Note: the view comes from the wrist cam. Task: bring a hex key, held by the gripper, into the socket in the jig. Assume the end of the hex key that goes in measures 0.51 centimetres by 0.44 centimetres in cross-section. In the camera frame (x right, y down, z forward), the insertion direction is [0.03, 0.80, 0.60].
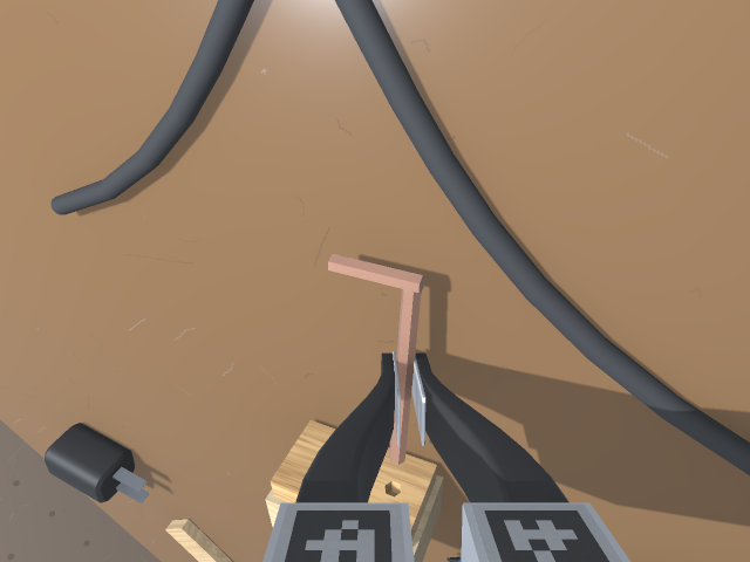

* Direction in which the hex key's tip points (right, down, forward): [-0.04, 0.86, 0.51]
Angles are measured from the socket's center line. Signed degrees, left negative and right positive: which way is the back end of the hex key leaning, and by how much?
+4°
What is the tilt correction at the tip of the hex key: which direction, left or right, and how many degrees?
Right, 4°
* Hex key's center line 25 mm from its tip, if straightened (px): [396, 404]
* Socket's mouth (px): [393, 488]
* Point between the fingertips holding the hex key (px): [403, 370]
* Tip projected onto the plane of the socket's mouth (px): [397, 493]
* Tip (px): [397, 459]
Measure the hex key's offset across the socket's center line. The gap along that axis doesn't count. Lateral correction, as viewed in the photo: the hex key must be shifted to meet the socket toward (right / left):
Left
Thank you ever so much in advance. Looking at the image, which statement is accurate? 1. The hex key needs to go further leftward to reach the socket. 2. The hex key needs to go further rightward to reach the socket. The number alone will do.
1
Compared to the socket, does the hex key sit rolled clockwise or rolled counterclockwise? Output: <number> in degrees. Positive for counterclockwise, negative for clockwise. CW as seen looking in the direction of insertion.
1
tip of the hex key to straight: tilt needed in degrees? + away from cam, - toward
+6°
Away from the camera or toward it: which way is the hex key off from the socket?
toward
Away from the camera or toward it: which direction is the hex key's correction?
Away from the camera.
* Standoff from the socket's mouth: 19 mm
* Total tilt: 7°
